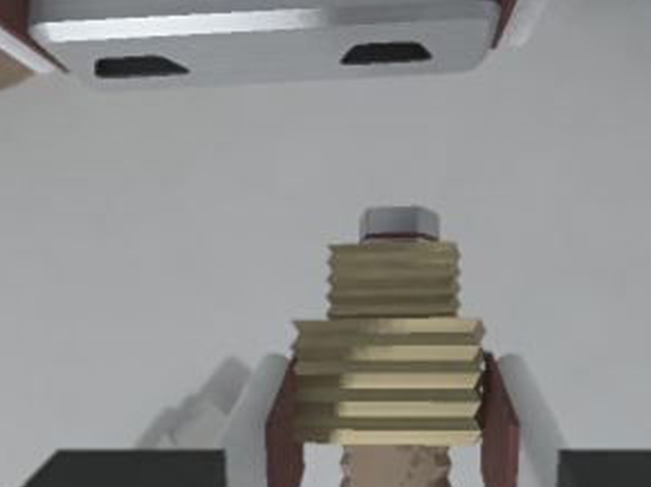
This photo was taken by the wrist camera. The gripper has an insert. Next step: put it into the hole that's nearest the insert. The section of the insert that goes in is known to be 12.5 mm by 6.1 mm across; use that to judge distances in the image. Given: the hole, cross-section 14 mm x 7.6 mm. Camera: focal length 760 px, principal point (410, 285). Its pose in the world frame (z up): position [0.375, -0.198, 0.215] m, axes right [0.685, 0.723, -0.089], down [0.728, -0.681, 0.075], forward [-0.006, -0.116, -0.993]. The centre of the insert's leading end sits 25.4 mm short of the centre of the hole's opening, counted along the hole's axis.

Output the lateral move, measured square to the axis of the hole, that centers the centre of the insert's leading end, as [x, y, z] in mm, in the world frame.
[0.1, -0.4, -1.9]
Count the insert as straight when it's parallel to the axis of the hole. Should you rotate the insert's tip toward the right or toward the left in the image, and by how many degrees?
Toward the left, 4°
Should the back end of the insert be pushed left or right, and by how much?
Right, 4°
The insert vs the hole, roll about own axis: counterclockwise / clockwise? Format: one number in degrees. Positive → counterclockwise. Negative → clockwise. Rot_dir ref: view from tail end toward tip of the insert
+9
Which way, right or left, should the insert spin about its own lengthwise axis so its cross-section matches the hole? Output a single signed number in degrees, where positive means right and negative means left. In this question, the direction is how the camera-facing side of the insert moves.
+9
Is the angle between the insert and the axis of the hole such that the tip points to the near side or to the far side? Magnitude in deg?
3° to the far side
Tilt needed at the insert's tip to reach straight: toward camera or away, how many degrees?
Toward, 3°
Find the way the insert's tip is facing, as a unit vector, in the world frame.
[-0.72, 0.66, -0.22]
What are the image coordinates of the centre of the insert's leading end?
(396, 211)
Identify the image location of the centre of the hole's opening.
(386, 53)
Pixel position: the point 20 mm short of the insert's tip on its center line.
(396, 344)
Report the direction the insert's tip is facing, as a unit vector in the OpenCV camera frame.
[0.00, -0.99, 0.15]
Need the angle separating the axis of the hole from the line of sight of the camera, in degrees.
68
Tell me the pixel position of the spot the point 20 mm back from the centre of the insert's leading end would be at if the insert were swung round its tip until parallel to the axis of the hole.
(405, 344)
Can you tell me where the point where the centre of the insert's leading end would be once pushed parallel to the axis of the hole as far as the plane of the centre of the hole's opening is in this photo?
(385, 48)
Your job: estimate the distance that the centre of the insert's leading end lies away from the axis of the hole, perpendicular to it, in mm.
1.9
